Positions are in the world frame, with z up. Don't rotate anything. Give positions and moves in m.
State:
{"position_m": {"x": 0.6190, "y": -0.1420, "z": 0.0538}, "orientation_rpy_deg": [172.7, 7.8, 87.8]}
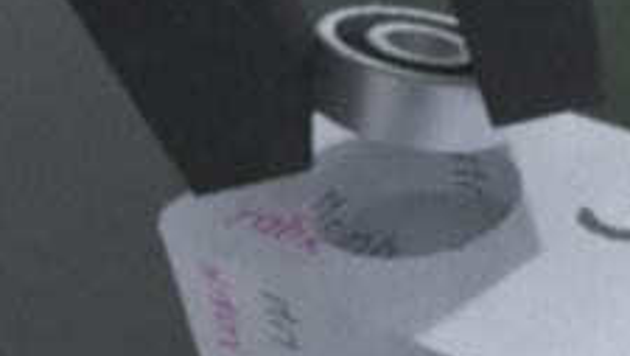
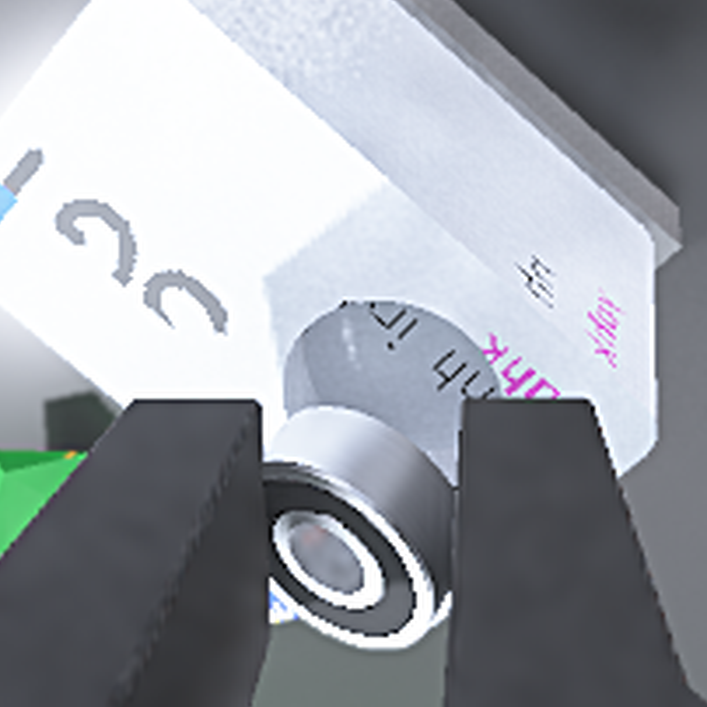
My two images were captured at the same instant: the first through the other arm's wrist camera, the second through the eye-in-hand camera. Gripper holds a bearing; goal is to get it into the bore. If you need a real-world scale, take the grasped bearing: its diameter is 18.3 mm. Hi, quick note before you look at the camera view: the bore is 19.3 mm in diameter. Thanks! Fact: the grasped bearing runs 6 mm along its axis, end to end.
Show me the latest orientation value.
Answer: [172.7, 7.8, 87.8]

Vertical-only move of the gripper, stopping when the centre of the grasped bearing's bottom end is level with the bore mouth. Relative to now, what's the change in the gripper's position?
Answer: {"x": 0.0000, "y": 0.0000, "z": -0.0059}
